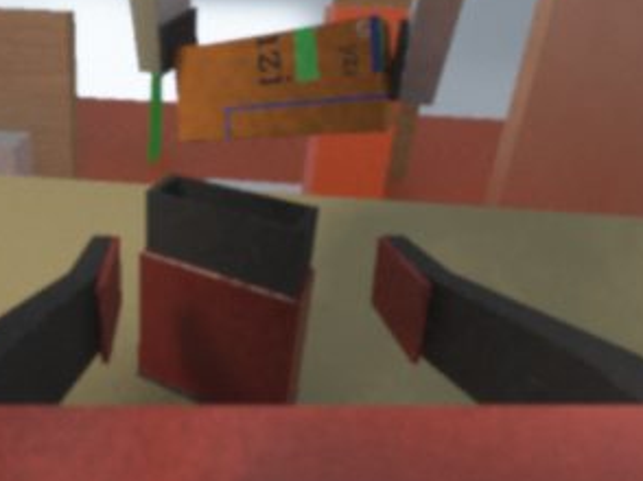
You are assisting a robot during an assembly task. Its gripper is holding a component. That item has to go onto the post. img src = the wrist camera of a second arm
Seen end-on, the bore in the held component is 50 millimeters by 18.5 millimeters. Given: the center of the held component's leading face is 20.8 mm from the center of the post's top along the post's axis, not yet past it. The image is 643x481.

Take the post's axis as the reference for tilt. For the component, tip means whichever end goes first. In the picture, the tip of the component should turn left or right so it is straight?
left
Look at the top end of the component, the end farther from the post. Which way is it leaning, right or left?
Left
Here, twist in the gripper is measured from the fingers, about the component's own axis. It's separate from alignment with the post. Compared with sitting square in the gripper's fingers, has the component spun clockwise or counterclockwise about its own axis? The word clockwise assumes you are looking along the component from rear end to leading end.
clockwise
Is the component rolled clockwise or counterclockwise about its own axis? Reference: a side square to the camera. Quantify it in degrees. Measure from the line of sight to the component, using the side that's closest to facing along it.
clockwise, 17.8°
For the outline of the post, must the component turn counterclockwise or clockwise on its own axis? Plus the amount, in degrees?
counterclockwise, 2.3°
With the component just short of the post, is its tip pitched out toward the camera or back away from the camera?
Out toward the camera
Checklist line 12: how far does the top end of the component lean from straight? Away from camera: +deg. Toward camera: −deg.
12.8°
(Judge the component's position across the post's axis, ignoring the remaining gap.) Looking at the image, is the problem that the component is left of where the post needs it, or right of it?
It's right of it.
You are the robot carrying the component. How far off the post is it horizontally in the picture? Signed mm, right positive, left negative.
+14 mm
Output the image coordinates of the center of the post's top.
(230, 198)
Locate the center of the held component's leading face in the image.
(284, 133)
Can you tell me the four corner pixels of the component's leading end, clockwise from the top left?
(179, 141), (215, 134), (396, 124), (385, 131)
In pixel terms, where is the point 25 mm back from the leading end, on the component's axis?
(278, 43)
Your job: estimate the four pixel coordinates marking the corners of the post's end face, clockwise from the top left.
(145, 190), (172, 173), (319, 207), (306, 231)
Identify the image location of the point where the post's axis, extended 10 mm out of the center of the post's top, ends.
(233, 167)
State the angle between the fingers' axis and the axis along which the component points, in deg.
24.5°
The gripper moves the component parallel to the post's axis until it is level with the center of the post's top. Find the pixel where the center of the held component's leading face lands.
(277, 201)
